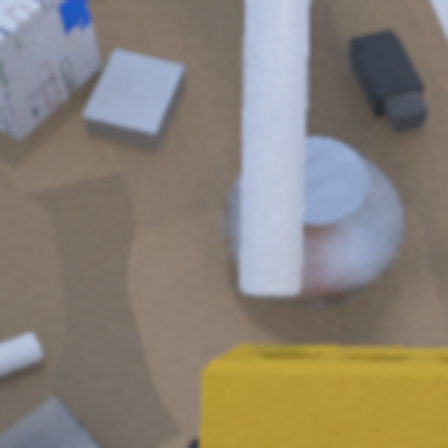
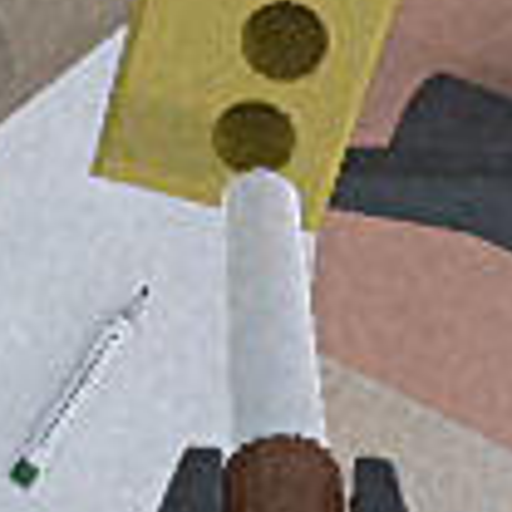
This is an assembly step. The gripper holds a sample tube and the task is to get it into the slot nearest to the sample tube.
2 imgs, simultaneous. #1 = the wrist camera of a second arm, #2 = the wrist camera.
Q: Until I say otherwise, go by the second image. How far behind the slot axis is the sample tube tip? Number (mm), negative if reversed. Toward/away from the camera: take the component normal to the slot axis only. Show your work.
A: The second image: leading end at (259, 200), slot at (253, 139)
The first image: leading end at (270, 292), slot at (290, 354)
Let g be the gap along the axis, d the offset away from the second image's camera, and s the offset to the right in the second image
s ≈ 1.4 mm
In the second image it looks 8.2 mm out along the axis: 0.45 g + 0.89 d - 0.01 s = 8.2
In the first image it looks 10.6 mm out along the axis: 1.0 g - 0.01 d - 0.1 s = 10.6
Solving: g = 10.8 mm, d = 3.8 mm
Final answer: 3.8
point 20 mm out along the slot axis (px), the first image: (291, 239)
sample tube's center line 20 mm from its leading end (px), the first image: (273, 174)
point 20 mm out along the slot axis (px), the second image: (247, 209)
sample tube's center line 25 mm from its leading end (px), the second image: (266, 299)
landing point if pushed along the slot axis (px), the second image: (261, 163)
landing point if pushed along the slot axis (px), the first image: (269, 355)
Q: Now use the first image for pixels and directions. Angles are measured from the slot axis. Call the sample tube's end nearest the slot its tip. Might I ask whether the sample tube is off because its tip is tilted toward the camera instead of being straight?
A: No
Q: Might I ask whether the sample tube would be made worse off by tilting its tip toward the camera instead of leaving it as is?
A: No
